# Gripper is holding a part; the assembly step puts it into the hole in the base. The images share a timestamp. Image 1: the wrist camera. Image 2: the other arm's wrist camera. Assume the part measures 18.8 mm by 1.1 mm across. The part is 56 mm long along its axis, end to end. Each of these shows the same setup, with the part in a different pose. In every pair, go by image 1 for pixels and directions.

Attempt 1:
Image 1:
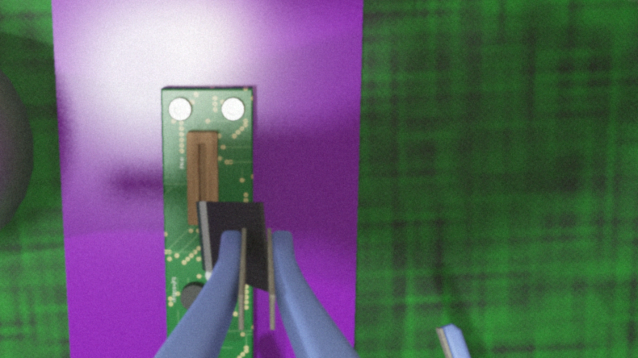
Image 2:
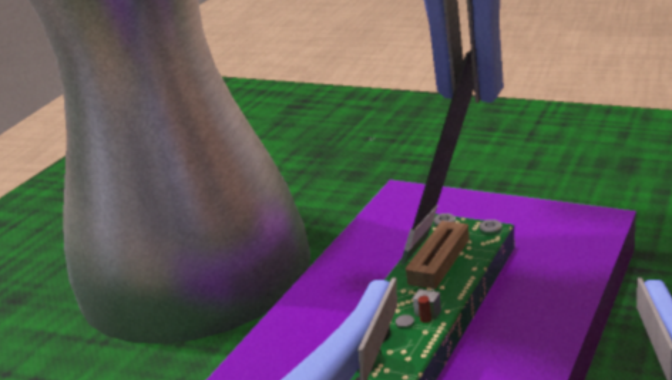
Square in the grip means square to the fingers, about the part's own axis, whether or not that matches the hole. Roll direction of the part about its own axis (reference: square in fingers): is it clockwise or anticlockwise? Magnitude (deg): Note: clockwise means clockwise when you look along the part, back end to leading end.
anticlockwise, 6°
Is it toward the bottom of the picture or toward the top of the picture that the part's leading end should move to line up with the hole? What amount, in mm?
up, 14.1 mm
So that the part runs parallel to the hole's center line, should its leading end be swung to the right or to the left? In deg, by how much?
right, 18°
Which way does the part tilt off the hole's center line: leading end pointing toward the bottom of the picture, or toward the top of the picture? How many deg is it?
down, 12°
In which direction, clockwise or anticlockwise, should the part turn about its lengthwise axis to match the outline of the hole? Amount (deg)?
clockwise, 4°
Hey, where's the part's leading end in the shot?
(201, 235)
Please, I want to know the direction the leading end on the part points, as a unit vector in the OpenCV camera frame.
[-0.30, -0.01, 0.95]

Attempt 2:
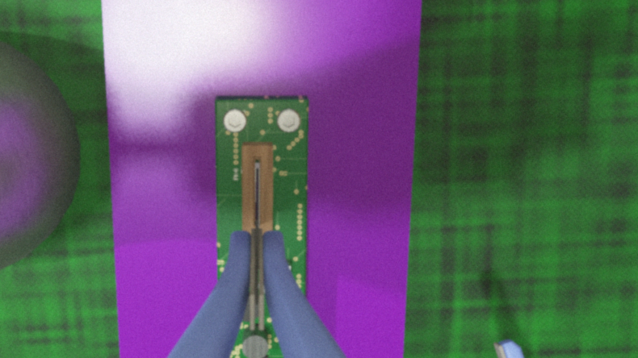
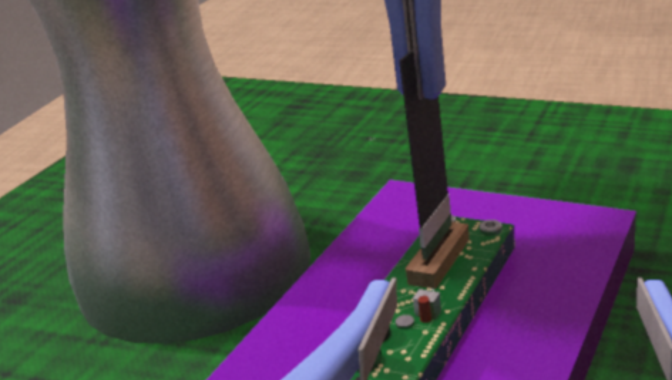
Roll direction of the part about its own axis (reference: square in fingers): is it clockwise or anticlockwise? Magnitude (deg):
0°
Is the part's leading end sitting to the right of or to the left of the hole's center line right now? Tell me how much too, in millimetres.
0.0 mm
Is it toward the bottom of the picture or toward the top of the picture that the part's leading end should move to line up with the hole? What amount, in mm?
0.0 mm
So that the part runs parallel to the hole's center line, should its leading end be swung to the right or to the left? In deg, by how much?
0°
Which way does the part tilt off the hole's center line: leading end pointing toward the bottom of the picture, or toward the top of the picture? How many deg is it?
0°
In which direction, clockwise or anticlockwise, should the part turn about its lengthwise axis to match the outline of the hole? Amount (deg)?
0°
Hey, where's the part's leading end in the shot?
(257, 193)
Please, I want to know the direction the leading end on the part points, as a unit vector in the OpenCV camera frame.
[0.00, -0.27, 0.96]

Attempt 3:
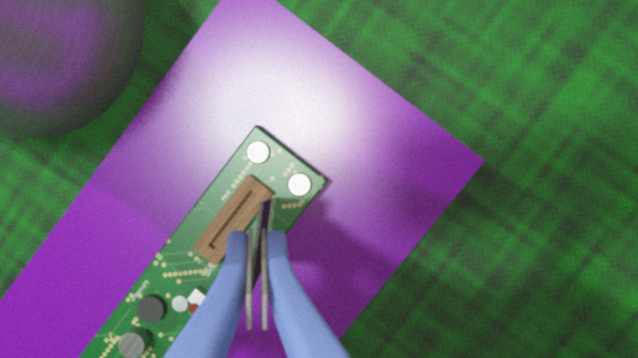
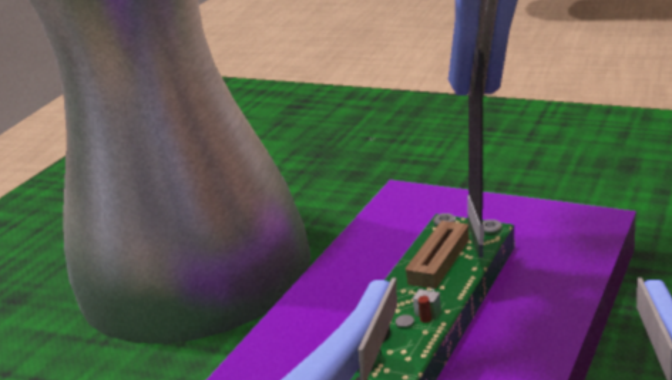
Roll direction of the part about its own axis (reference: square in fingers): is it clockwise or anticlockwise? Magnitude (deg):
clockwise, 8°
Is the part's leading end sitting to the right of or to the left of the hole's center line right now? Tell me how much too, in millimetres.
right, 10.1 mm
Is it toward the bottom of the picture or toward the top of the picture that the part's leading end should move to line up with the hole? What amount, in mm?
up, 2.9 mm
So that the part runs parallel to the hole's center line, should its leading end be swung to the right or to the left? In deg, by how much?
right, 5°
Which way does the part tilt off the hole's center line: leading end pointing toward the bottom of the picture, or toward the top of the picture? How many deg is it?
down, 3°
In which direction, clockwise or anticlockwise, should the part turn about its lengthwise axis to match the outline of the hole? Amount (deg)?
clockwise, 30°
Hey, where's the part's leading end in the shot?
(267, 231)
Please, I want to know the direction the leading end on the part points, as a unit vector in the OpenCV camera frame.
[0.06, -0.03, 1.00]

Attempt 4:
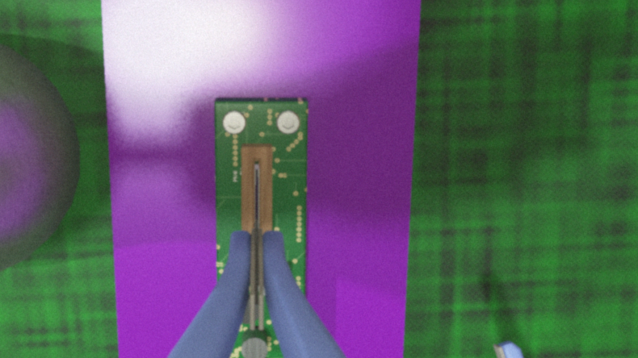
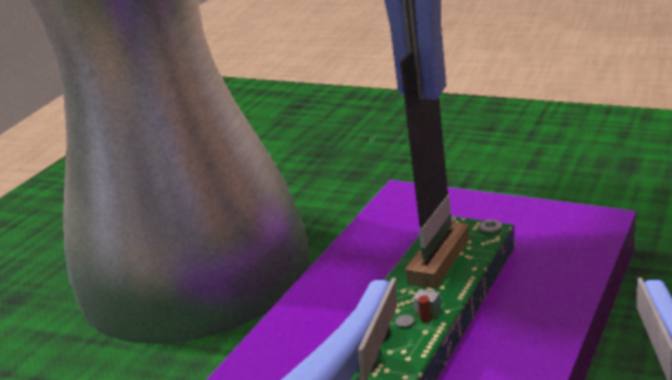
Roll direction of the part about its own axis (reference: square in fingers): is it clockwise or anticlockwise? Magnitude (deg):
0°
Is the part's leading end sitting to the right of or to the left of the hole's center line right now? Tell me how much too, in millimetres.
0.0 mm
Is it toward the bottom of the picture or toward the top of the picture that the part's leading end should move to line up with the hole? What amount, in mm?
0.0 mm
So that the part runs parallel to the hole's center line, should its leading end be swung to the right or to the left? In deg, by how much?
0°
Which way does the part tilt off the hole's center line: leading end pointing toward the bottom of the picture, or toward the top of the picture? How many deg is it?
0°
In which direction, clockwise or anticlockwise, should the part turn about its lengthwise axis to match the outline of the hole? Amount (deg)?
0°
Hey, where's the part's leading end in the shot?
(256, 194)
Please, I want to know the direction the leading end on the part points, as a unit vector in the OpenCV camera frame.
[0.00, -0.26, 0.97]

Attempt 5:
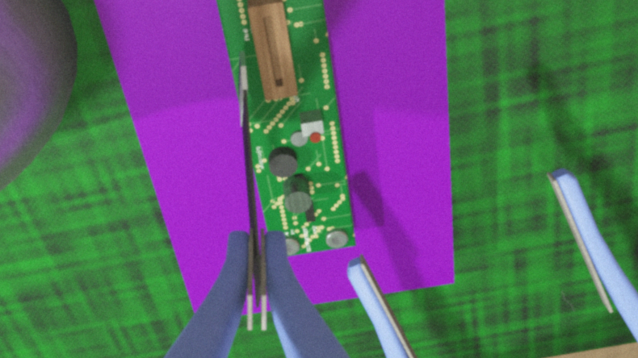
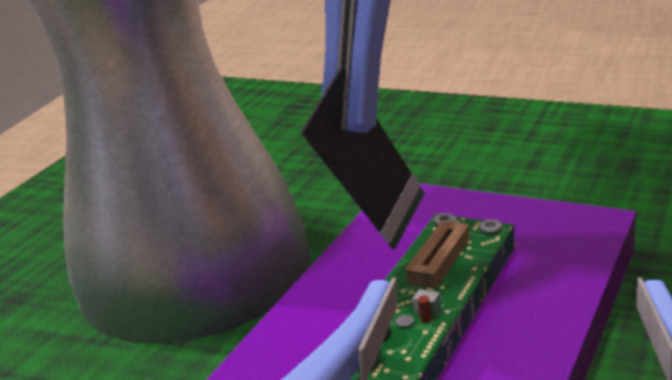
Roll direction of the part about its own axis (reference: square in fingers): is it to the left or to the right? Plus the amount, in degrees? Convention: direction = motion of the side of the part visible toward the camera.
right, 2°
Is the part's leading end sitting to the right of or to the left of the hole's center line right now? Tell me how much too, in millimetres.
left, 8.3 mm
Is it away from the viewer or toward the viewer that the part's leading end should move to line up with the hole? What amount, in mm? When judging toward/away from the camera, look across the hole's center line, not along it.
toward, 0.6 mm
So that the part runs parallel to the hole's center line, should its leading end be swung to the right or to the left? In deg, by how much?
0°
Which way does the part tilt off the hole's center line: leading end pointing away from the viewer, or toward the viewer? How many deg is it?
toward, 31°
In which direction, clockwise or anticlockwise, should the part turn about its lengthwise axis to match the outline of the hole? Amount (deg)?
anticlockwise, 10°
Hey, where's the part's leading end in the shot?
(241, 71)
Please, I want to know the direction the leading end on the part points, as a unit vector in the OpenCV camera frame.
[-0.08, -0.93, 0.36]
